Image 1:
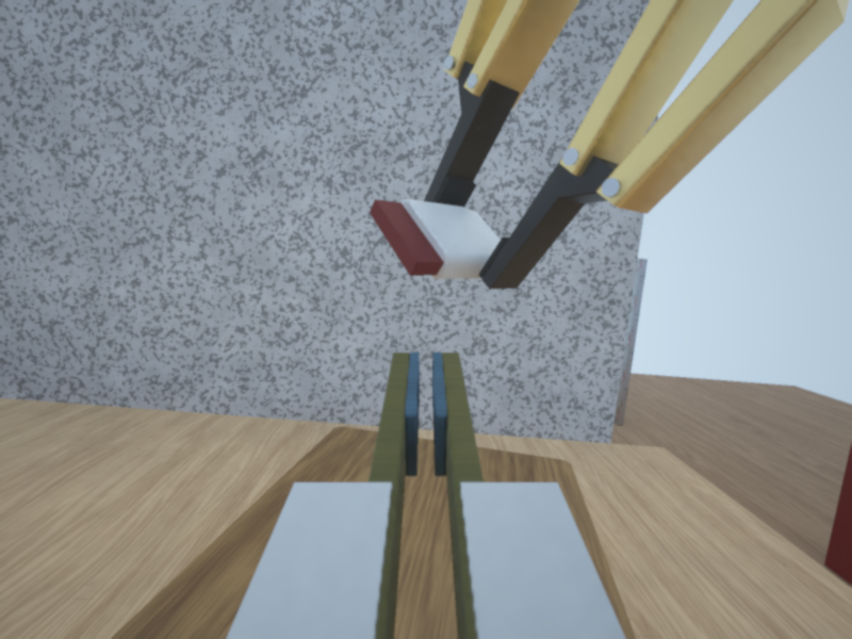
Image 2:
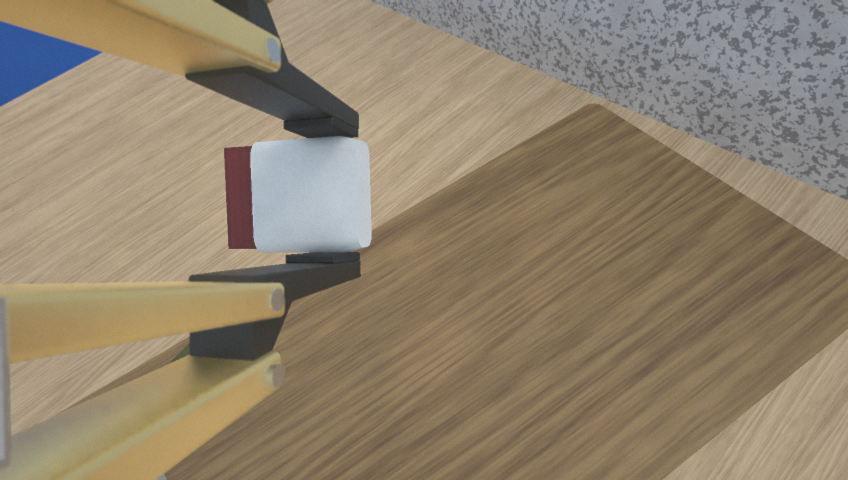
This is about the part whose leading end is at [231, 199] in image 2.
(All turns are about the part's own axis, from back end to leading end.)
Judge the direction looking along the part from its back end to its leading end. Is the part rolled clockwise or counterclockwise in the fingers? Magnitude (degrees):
2° counterclockwise
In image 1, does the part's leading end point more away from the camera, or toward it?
toward
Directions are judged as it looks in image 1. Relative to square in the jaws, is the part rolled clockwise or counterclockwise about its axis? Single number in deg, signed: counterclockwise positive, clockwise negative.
-2
